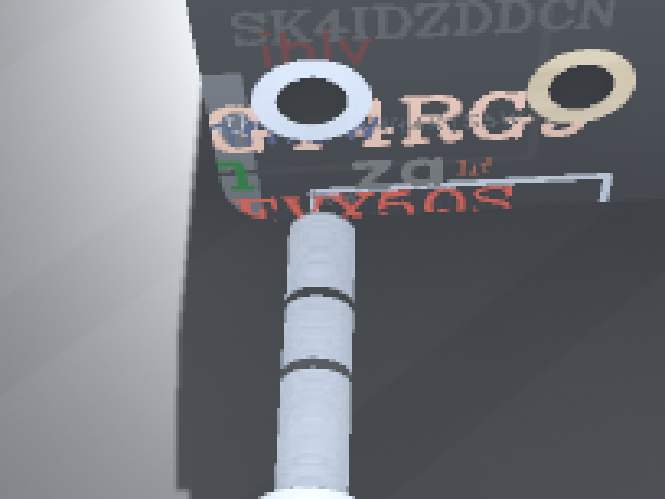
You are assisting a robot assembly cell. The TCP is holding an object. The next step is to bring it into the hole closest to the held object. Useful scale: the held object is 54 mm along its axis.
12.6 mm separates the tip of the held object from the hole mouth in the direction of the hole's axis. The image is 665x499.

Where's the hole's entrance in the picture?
x=311, y=101
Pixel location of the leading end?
x=323, y=225
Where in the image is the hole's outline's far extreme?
x=313, y=124
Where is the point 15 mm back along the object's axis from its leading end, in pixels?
x=317, y=360
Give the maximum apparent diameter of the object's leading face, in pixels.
46
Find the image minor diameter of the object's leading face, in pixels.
27
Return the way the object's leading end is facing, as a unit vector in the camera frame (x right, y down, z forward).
[0.00, -0.89, 0.45]
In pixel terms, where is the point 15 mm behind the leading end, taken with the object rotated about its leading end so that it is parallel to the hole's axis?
x=330, y=360
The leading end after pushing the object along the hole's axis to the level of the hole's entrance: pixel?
x=317, y=121
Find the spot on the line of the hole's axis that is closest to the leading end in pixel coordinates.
x=317, y=206
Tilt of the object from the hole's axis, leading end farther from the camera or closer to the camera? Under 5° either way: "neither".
neither
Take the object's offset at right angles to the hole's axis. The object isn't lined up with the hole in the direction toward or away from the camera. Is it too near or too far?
Too far
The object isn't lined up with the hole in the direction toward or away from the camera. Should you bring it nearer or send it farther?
Nearer
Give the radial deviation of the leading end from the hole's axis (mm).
3.1
